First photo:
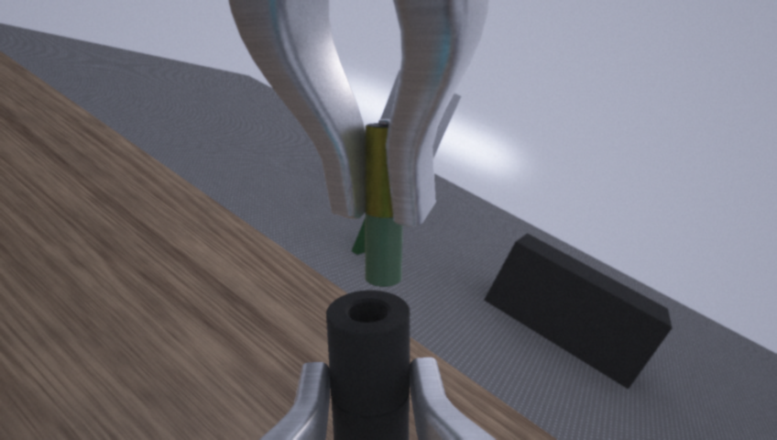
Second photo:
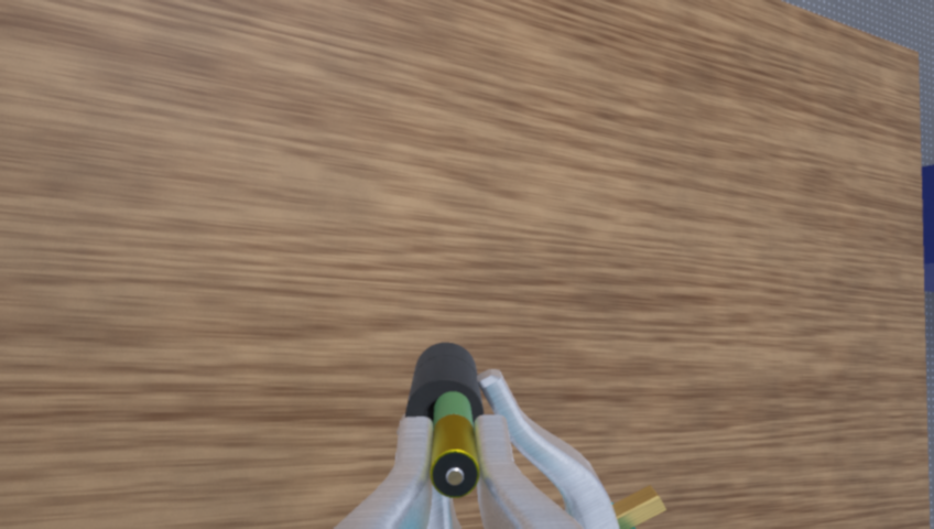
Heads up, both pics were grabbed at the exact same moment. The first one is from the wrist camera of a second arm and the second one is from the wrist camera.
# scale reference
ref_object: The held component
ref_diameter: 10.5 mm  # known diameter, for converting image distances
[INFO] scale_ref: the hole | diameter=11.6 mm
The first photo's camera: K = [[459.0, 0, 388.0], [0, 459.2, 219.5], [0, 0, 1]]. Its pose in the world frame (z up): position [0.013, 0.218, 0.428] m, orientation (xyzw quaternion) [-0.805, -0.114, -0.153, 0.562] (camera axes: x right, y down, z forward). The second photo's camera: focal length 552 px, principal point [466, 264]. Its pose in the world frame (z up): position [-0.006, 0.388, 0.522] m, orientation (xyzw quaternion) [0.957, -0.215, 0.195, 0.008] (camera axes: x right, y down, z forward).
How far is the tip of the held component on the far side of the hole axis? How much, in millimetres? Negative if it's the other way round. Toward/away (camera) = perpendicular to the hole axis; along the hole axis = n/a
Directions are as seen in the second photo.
-5.4

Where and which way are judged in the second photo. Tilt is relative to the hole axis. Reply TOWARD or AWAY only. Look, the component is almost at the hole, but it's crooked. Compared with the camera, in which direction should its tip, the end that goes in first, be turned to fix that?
TOWARD

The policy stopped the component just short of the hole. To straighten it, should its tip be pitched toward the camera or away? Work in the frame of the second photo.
Its tip should be pitched toward the camera.

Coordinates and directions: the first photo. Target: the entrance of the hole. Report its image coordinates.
[368, 309]

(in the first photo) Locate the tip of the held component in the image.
[383, 279]

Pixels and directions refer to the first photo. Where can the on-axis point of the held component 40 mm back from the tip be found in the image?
[385, 140]

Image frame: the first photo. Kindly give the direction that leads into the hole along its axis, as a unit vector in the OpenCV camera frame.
[0.01, 0.94, 0.34]

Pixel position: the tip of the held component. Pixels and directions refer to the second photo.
[452, 409]

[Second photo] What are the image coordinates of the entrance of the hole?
[444, 417]

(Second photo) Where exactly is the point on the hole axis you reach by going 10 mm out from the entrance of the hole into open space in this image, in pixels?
[444, 430]

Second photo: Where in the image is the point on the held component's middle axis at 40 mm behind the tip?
[454, 466]

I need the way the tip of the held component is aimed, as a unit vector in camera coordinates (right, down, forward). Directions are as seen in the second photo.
[-0.04, -0.05, 1.00]

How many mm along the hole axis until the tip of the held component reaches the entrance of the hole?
7.6 mm

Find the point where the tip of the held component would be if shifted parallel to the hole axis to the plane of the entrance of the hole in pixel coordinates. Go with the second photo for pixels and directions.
[452, 400]

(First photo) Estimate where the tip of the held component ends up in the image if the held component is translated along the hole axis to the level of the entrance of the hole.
[383, 302]

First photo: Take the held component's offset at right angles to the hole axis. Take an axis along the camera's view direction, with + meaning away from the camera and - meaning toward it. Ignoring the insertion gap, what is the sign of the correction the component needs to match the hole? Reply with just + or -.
-

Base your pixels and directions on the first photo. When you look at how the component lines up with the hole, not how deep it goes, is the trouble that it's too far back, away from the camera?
Yes
